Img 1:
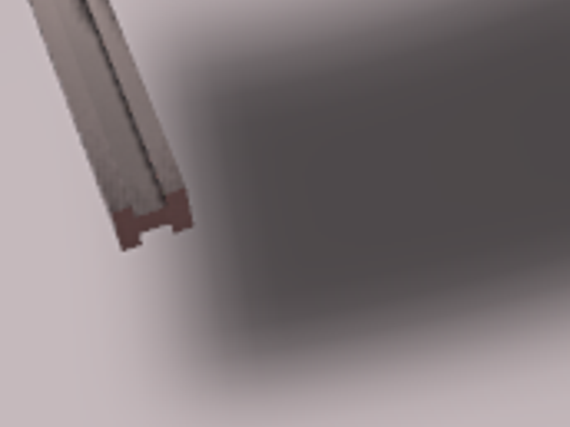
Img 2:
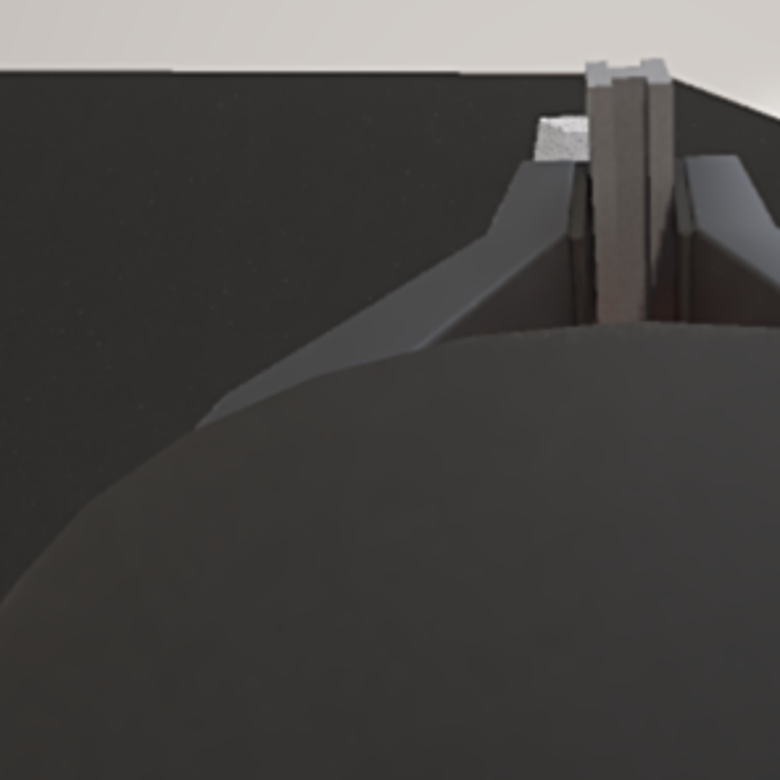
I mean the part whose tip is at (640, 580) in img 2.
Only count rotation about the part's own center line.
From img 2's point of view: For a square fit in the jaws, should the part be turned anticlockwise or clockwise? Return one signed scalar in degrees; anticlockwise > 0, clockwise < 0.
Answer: -4.4
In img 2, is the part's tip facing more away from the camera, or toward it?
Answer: Away
